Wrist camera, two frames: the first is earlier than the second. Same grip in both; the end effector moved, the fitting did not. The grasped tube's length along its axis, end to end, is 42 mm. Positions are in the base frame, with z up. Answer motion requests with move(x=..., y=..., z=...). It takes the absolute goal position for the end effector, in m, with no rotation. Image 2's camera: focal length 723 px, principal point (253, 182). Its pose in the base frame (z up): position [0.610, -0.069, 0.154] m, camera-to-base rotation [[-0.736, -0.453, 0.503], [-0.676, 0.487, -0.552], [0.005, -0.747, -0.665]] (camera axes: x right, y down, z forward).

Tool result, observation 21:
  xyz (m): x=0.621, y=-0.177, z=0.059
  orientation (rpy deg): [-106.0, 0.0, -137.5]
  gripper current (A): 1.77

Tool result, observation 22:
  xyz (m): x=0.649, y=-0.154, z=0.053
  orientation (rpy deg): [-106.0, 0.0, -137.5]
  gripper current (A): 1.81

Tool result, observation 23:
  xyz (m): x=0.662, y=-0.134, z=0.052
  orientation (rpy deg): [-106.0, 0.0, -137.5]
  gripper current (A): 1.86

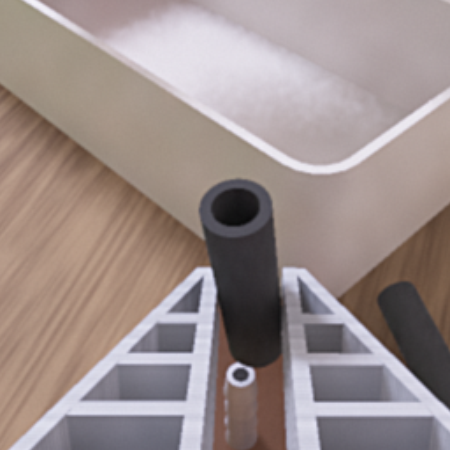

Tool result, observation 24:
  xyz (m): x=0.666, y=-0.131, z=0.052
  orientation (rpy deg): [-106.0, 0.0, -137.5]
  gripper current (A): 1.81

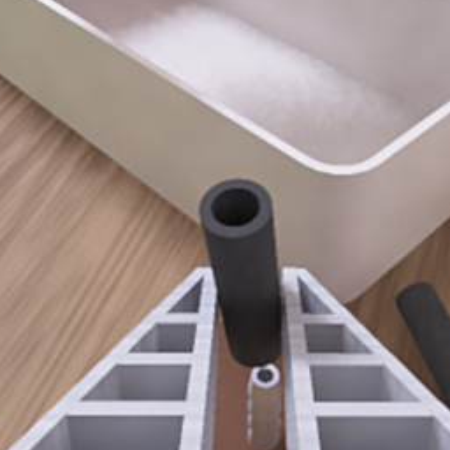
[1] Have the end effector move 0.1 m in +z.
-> move(x=0.666, y=-0.131, z=0.152)

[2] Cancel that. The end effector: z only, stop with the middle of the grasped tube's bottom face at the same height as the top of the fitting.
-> move(x=0.666, y=-0.131, z=0.043)

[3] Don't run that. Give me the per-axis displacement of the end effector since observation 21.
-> x=0.045, y=0.046, z=-0.007
